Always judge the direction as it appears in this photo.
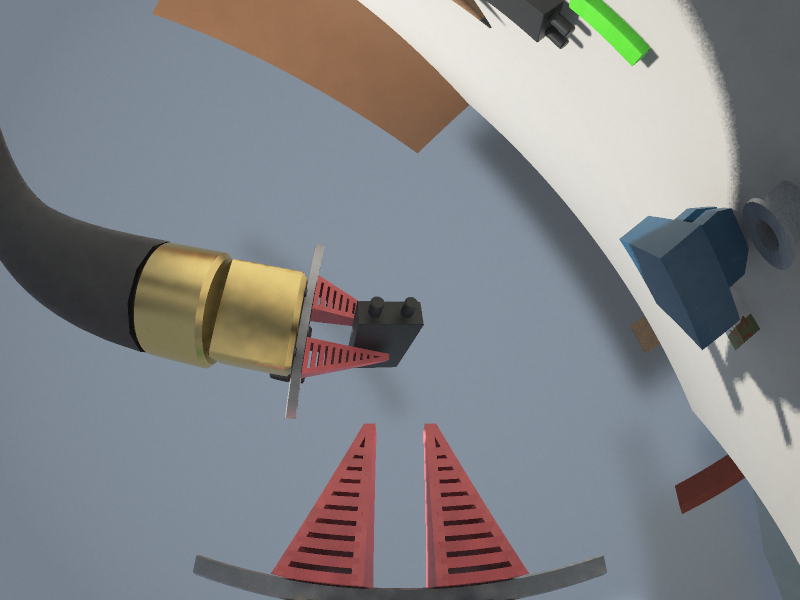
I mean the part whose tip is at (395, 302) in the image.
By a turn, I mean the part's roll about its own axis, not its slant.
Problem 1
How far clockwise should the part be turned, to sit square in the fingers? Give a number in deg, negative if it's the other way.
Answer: 9
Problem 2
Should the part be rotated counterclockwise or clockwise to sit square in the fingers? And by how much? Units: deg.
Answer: 9 deg clockwise
